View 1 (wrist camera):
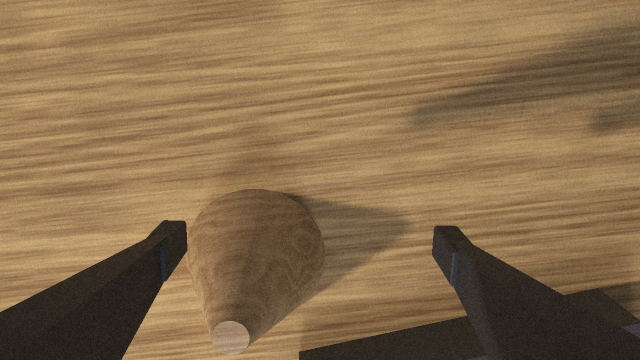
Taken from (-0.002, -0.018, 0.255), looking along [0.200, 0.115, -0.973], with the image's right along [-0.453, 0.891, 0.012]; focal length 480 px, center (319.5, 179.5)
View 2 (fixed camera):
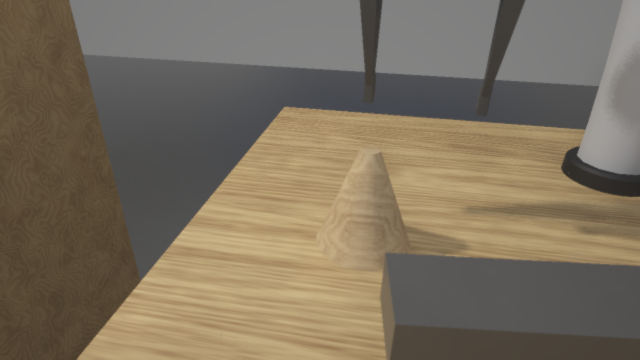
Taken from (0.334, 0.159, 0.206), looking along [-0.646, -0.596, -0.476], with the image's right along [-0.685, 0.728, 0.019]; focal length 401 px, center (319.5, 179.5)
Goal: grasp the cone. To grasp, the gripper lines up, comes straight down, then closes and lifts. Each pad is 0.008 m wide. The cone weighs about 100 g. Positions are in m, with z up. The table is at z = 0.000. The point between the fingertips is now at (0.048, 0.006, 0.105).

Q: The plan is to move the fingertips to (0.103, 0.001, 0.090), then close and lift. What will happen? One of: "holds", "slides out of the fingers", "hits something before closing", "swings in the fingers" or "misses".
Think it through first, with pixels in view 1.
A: Open fingertips: (128, 338) and (340, 341)
Their height above the table: 0.090 m
Way in: clear.
Between the pads: nothing. They close 0.006 m short of it.
Answer: misses
